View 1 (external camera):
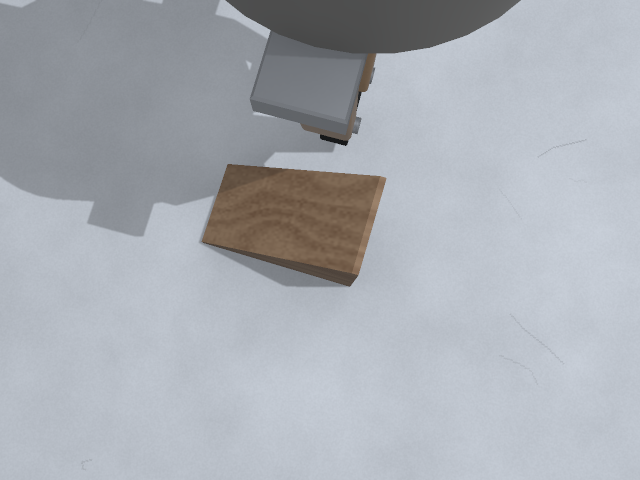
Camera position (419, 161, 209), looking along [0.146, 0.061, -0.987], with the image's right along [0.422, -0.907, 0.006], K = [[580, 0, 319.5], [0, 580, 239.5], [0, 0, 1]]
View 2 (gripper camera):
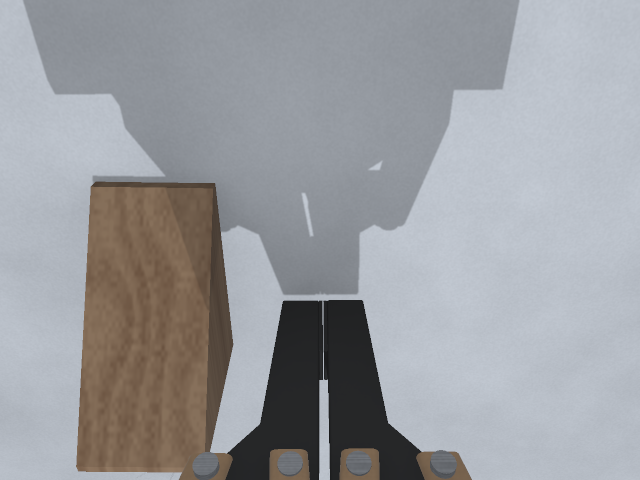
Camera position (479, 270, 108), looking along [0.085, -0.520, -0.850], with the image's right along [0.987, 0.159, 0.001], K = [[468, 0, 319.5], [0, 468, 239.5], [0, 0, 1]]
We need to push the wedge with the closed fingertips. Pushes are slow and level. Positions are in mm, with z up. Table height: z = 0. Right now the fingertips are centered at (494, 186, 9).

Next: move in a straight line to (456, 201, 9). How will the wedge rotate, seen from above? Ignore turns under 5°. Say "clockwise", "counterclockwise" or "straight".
counterclockwise

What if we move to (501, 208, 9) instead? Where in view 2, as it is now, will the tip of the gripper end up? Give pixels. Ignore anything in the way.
(365, 251)

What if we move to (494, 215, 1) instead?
(341, 206)
